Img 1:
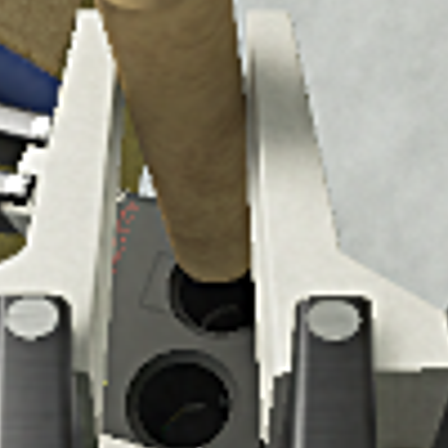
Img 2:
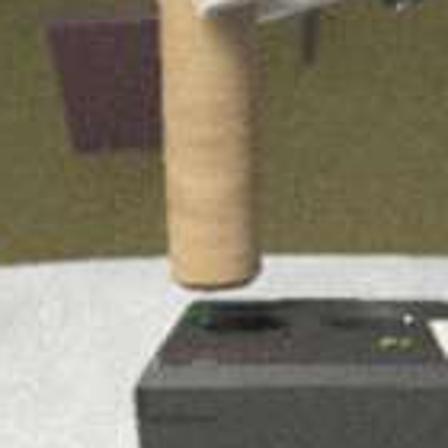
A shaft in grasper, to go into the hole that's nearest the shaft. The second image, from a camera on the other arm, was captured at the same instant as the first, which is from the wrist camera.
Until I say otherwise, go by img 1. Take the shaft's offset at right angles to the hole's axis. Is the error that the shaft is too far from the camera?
Yes
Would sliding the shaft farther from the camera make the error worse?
Yes
